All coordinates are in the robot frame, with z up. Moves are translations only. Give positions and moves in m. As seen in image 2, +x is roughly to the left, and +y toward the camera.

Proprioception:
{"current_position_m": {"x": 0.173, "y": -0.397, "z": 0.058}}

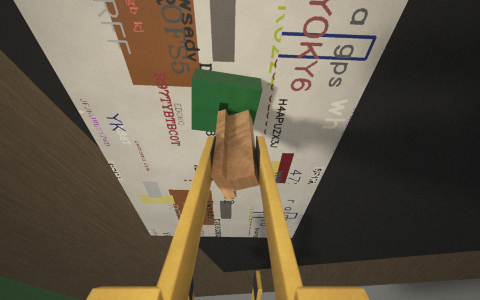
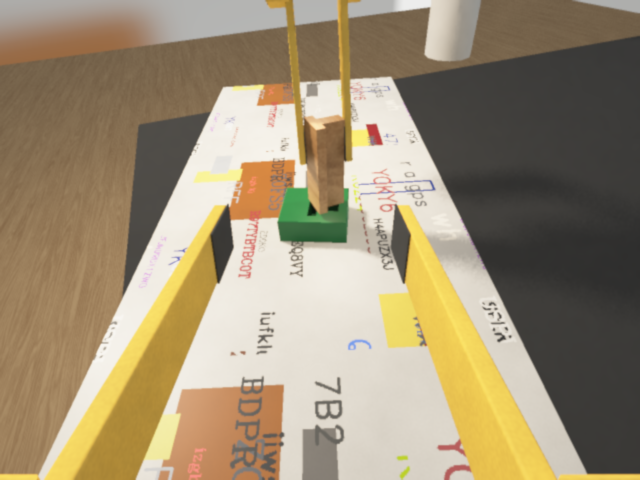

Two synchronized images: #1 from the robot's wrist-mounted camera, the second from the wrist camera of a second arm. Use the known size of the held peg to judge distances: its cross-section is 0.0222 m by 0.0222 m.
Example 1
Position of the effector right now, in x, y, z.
{"x": 0.173, "y": -0.397, "z": 0.058}

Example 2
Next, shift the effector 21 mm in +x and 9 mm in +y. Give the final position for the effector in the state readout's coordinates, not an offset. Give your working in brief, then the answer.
Now at {"x": 0.173, "y": -0.397, "z": 0.058}
Move by {"x": 0.021, "y": 0.009, "z": 0.000}
x: 0.173 + 0.021 = 0.194
y: -0.397 + 0.009 = -0.388
z: 0.058 + 0.000 = 0.058
Answer: {"x": 0.194, "y": -0.388, "z": 0.058}
